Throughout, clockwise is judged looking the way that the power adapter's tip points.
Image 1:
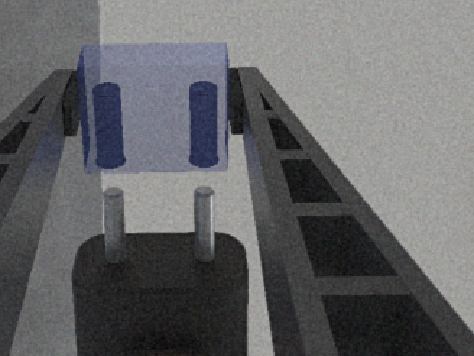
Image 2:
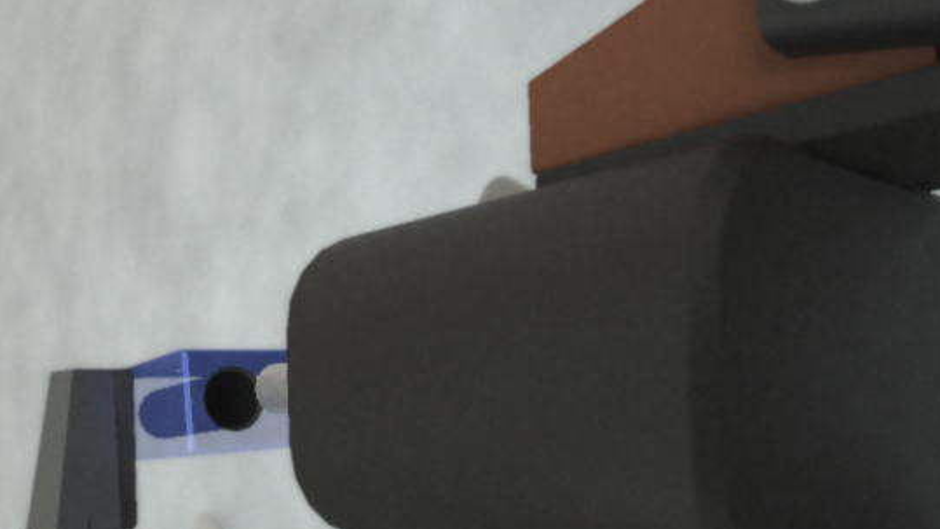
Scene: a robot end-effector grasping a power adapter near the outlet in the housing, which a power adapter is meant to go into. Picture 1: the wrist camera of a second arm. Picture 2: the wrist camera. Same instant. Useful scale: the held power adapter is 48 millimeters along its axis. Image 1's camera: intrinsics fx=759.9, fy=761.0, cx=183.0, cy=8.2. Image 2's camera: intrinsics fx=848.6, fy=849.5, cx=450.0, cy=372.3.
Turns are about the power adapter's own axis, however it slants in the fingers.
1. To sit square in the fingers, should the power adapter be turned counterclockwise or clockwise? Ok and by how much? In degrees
0.0 deg
